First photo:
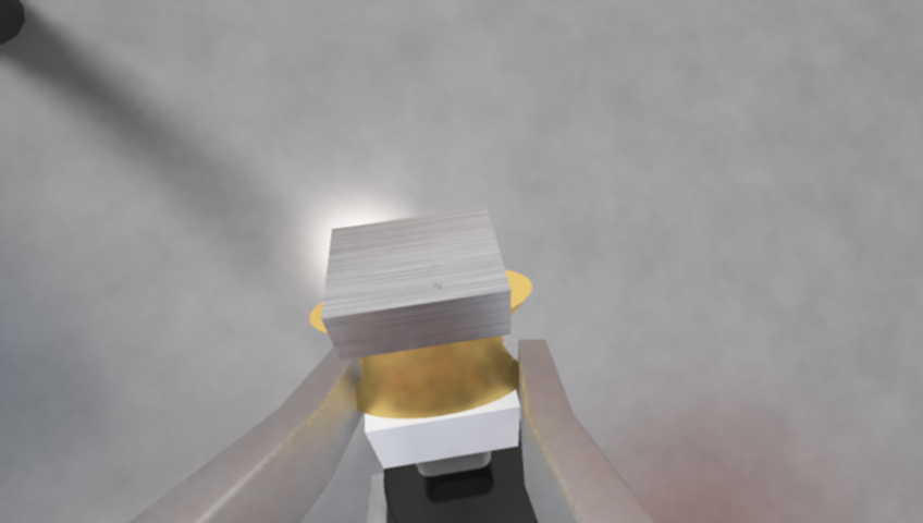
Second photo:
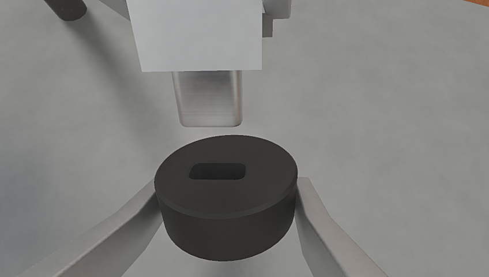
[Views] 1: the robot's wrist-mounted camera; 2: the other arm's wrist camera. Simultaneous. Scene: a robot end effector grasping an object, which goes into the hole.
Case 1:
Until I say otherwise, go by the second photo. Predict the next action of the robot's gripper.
It's lined up and straight, so guide it straight in.

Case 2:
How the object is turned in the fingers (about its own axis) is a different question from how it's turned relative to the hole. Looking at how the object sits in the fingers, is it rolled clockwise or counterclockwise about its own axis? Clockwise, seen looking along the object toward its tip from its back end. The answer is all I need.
Counterclockwise

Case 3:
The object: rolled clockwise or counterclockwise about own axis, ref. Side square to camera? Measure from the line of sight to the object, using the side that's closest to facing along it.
Clockwise
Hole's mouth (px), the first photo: (458, 478)
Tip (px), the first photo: (453, 453)
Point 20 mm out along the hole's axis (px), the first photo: (453, 455)
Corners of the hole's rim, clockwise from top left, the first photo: (424, 466), (488, 455), (494, 491), (427, 503)
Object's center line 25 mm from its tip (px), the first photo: (445, 416)
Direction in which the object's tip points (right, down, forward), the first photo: [0.07, 0.71, 0.70]
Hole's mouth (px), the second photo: (217, 169)
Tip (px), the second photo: (212, 120)
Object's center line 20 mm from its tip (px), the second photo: (207, 64)
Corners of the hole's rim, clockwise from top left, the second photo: (194, 161), (246, 161), (244, 178), (186, 178)
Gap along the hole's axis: 21.5 mm
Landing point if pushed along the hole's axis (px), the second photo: (217, 169)
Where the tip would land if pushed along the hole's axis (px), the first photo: (458, 478)
